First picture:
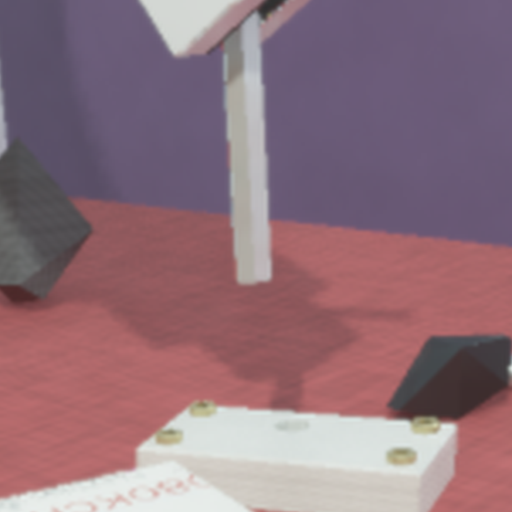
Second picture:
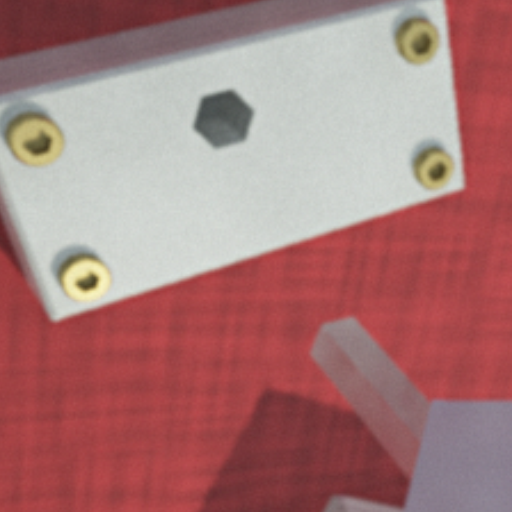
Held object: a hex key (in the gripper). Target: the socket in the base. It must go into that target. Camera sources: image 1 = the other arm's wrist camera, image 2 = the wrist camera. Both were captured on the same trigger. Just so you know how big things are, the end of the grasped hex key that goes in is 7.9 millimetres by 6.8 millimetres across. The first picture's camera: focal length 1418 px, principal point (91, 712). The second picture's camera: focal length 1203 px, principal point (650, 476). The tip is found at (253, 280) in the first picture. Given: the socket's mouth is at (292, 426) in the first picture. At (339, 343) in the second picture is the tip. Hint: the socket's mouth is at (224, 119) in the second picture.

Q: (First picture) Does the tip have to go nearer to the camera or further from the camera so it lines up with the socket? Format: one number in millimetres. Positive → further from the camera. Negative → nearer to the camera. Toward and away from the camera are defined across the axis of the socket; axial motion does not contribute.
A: 13
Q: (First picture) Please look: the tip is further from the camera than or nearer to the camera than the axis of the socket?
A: nearer
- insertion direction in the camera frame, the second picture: [-0.59, -0.54, 0.60]
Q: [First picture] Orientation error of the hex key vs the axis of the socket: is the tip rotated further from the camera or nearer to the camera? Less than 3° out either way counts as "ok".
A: nearer
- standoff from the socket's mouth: 36 mm
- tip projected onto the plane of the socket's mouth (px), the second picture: (228, 224)
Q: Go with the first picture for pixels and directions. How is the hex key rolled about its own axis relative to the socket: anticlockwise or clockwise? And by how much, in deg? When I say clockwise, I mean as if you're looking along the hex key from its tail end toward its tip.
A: clockwise, 4.1°
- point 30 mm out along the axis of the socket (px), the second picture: (320, 210)
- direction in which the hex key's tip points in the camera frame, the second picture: [-0.54, -0.50, 0.68]
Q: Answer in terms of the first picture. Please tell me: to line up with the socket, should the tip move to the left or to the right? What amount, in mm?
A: right, 8 mm
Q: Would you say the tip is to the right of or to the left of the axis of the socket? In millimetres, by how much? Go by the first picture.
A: left, 8 mm
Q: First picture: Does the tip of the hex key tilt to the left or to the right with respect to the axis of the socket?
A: right
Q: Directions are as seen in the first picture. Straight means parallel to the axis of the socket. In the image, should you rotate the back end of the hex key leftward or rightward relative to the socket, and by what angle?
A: Rightward, 2.1°
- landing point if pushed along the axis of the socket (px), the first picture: (256, 446)
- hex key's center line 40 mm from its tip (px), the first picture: (242, 66)
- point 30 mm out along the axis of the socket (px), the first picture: (291, 290)
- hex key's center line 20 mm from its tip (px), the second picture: (404, 420)
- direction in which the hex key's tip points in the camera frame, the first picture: [0.10, 0.91, 0.41]
